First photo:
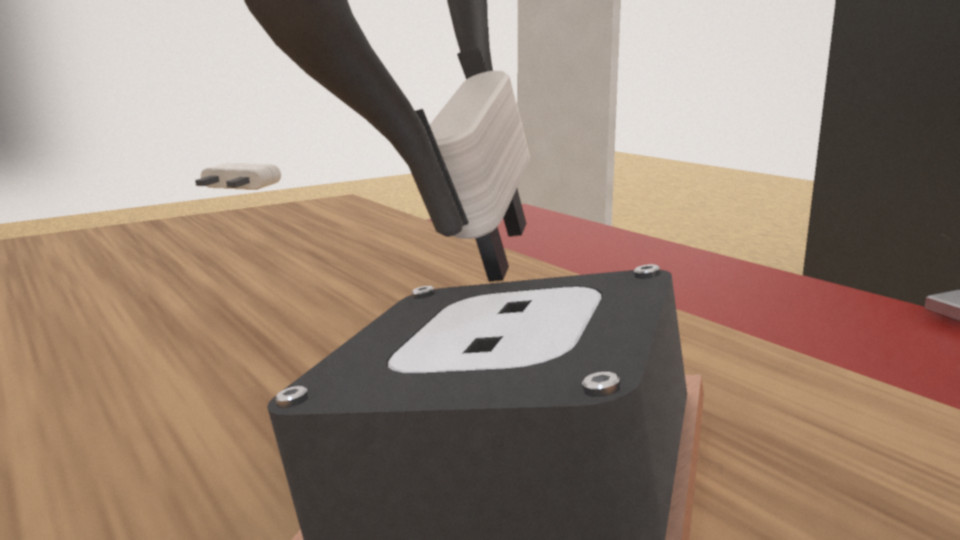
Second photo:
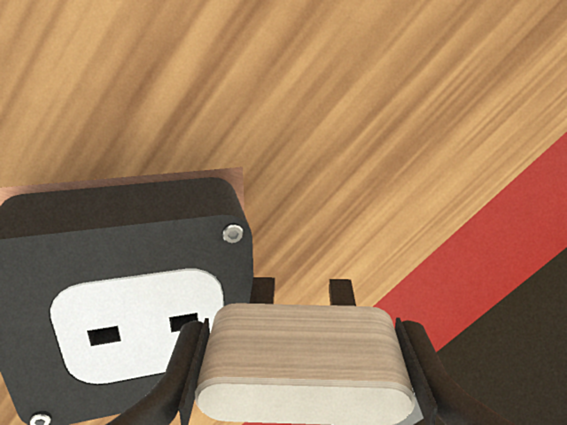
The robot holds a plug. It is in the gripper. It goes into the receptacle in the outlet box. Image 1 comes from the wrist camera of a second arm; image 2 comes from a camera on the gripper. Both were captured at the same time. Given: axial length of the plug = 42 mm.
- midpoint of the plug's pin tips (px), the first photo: x=509, y=252
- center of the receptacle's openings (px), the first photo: x=500, y=324
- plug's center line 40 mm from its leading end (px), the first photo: x=468, y=108
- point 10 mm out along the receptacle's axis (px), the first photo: x=491, y=277
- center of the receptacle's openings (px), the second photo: x=145, y=329
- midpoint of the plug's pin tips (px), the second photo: x=301, y=282
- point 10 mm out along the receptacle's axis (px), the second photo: x=144, y=354
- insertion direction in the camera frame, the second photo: [-0.26, -0.43, 0.86]
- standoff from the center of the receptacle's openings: 0.4 cm
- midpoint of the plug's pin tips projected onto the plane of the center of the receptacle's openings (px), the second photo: x=297, y=274
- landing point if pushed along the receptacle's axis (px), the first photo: x=511, y=267

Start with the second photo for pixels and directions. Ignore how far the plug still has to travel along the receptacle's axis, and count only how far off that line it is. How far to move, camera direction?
6 mm away from the camera.

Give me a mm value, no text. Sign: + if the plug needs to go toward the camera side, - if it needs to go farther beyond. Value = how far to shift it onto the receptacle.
-6

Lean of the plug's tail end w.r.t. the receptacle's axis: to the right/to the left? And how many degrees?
left, 17°

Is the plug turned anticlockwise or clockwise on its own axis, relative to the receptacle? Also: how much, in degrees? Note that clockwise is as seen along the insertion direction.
0°
